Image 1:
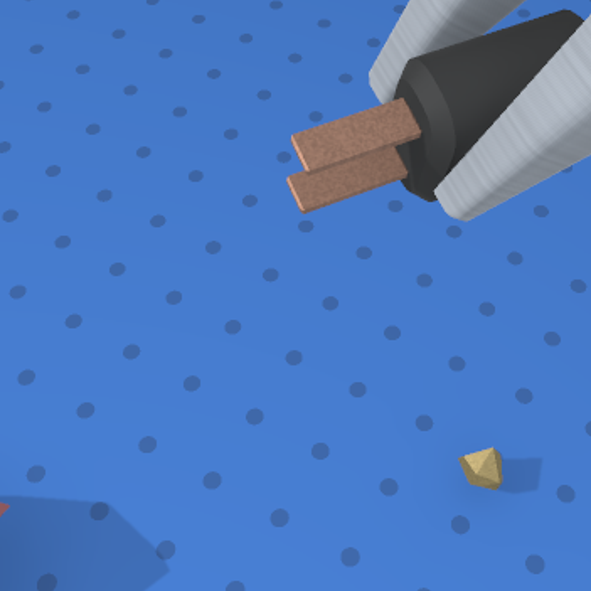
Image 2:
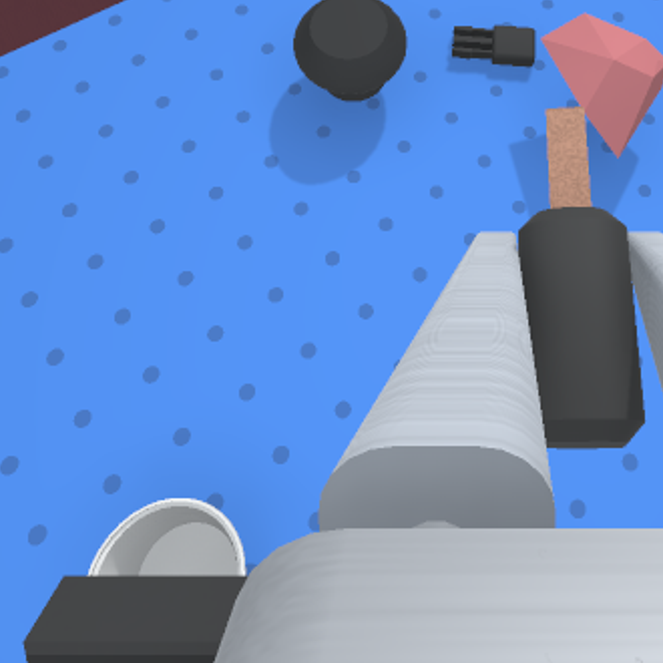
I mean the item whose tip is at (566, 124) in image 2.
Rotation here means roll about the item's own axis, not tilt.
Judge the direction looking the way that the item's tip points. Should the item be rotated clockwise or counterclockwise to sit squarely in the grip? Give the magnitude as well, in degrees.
Clockwise, 7°

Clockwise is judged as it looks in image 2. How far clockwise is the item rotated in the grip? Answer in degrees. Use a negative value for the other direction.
-7
